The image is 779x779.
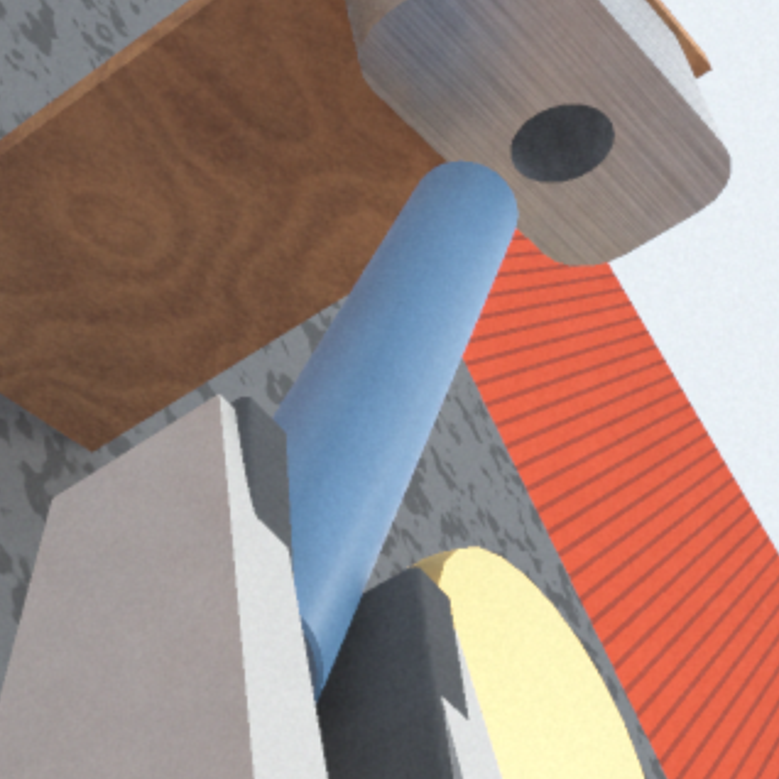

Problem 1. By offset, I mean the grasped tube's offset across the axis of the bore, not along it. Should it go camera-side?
No.
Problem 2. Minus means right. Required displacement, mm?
-16.0 mm
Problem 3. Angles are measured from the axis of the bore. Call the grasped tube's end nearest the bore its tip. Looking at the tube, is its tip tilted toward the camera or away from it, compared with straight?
away
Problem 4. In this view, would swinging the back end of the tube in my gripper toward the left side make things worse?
Yes
